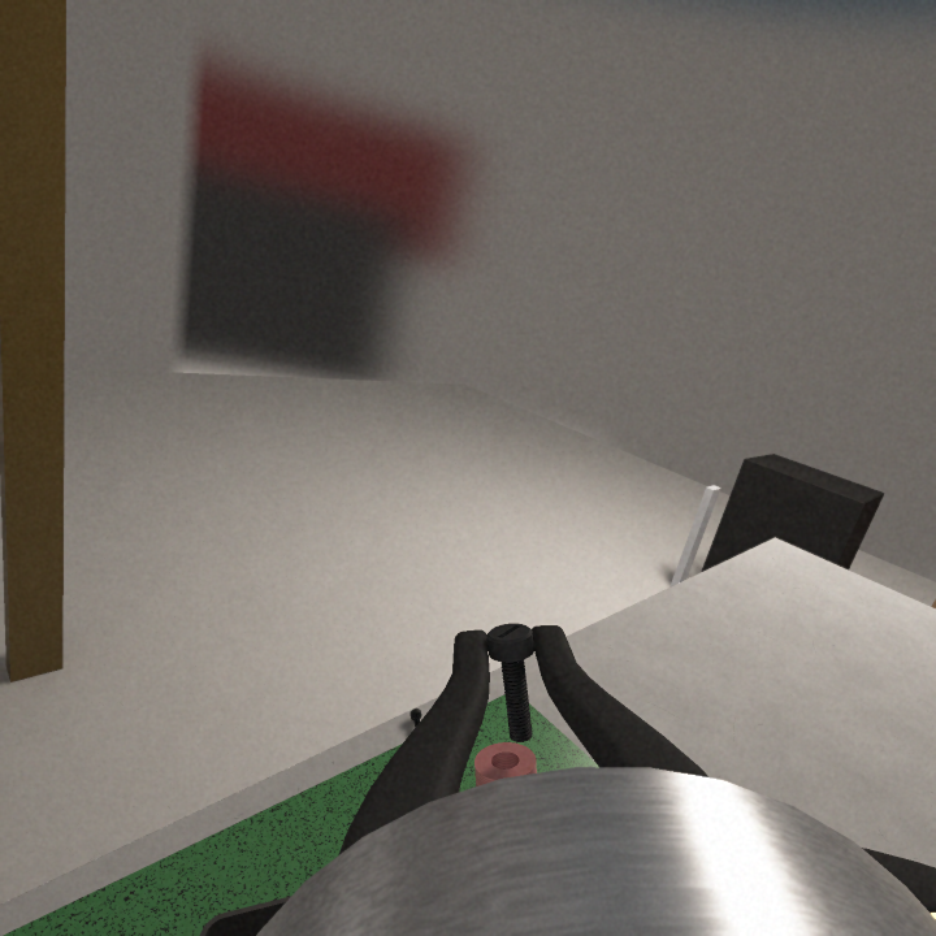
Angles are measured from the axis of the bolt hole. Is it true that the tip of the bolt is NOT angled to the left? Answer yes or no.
yes

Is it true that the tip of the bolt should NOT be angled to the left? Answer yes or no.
no

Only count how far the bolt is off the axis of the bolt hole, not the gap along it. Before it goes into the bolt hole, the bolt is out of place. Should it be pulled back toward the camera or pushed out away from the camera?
Pulled back

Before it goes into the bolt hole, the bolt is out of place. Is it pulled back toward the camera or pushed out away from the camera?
Pushed out

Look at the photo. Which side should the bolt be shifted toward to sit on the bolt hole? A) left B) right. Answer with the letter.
A

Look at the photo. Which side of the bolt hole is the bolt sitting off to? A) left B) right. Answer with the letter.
B
